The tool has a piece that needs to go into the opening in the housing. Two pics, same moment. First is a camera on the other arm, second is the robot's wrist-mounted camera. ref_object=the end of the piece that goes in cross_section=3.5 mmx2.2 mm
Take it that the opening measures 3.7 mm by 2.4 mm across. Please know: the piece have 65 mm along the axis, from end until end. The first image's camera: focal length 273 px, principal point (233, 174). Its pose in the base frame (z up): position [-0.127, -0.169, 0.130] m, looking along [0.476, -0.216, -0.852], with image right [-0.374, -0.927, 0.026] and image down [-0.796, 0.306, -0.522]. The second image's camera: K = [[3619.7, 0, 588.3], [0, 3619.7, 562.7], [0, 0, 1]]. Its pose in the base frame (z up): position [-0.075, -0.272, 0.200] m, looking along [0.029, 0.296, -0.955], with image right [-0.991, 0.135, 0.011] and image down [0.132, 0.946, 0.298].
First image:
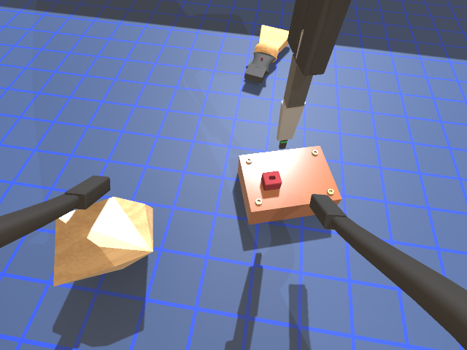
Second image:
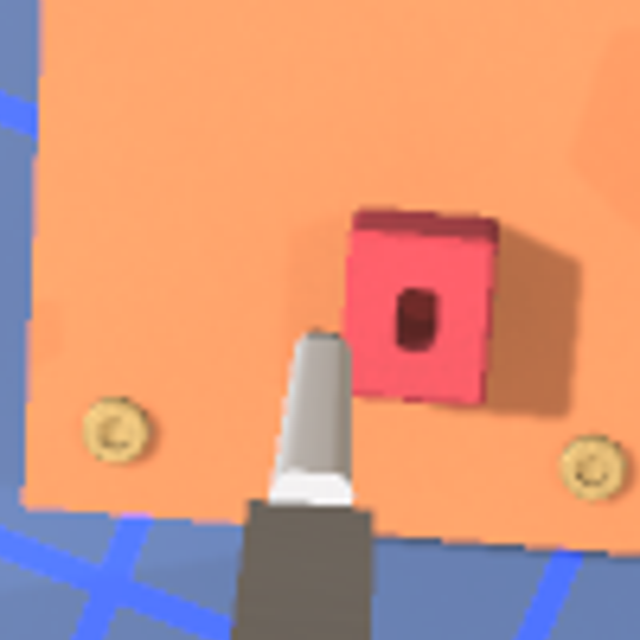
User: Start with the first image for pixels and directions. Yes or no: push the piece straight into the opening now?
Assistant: No. Swing the piece's rear end 3.2° away from the camera, pivoting on its leading end. Shift the piece 0.6 mm left and 5.3 mm towards the camera. Then push it straight in.
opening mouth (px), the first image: (272, 177)
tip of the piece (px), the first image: (282, 147)
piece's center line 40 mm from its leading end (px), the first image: (296, 89)
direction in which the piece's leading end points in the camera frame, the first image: [0.01, 0.48, 0.88]
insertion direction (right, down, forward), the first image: [-0.03, 0.52, 0.85]
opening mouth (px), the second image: (417, 321)
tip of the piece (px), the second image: (322, 362)
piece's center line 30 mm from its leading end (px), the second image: (307, 556)
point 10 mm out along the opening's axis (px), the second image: (411, 362)
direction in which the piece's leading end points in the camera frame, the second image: [-0.05, -0.34, 0.94]
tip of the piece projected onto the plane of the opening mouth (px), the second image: (345, 266)
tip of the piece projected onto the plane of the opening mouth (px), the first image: (275, 170)
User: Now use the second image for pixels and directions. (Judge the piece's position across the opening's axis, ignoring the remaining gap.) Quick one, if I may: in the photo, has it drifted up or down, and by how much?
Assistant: Up, 3.3 mm
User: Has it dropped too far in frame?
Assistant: No
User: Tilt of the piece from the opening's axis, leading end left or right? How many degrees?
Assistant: left, 2.1°
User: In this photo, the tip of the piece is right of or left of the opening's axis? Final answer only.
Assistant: left
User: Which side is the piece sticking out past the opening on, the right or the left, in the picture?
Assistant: left
